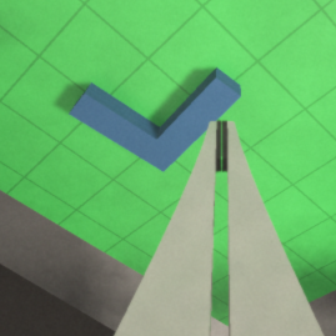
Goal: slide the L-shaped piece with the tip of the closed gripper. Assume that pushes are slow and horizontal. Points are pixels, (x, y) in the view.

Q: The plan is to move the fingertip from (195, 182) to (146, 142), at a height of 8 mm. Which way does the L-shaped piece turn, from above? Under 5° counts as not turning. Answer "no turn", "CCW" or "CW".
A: CW
